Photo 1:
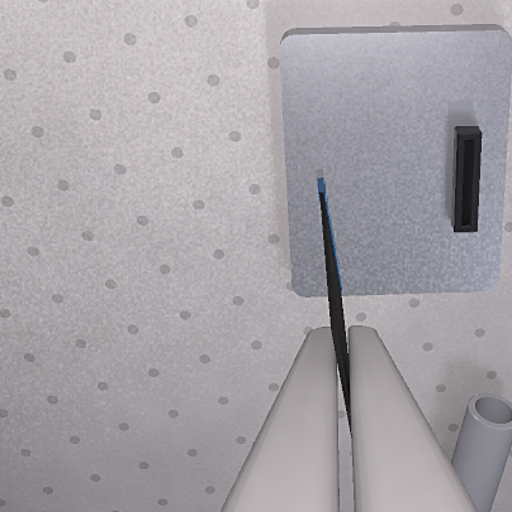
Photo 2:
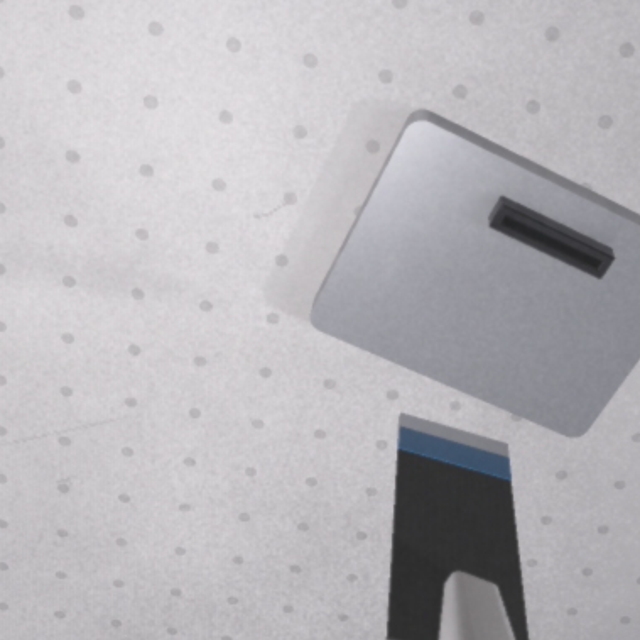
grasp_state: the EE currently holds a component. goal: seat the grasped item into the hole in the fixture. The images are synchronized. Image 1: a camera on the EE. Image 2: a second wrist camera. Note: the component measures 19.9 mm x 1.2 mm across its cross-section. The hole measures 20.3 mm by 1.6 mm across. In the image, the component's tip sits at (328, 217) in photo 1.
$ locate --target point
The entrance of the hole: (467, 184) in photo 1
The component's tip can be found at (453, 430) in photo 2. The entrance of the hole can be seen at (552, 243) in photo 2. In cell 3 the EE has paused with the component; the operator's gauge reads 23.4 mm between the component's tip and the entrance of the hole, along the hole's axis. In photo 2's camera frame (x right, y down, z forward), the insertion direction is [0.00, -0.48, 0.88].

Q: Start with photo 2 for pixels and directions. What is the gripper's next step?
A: Tilt the component's tail end 2 degrees away from the camera, pivoting on its tip. Twist it 7 degrees clockwise, as seen from its tail end. Shift the component 20.3 mm right and 22.8 mm towards the camera. Then slide it straight in.
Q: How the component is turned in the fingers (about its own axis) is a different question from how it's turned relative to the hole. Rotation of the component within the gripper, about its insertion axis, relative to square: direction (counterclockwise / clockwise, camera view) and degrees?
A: counterclockwise, 7°
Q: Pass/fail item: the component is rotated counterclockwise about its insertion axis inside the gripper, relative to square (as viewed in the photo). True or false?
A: True
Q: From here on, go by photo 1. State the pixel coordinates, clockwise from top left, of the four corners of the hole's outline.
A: (465, 141), (473, 140), (469, 225), (462, 226)
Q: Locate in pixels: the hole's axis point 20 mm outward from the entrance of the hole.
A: (485, 226)
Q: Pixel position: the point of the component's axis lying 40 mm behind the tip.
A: (341, 347)
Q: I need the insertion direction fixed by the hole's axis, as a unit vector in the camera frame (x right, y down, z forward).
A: [-0.04, -0.37, 0.93]
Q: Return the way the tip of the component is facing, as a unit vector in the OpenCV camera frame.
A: [-0.09, -0.37, 0.93]
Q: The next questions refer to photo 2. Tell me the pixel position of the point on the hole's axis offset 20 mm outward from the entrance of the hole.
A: (563, 298)
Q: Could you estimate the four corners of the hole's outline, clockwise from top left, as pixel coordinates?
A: (506, 216), (602, 262), (598, 269), (501, 223)
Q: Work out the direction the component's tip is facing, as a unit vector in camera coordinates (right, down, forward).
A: [-0.02, -0.44, 0.90]
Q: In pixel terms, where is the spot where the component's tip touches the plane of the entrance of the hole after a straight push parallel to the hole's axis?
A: (453, 356)
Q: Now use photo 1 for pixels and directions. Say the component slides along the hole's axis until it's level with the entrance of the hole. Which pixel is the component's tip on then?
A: (328, 168)
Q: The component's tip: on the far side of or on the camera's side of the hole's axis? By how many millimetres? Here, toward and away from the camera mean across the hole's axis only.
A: Camera's side, 10.4 mm
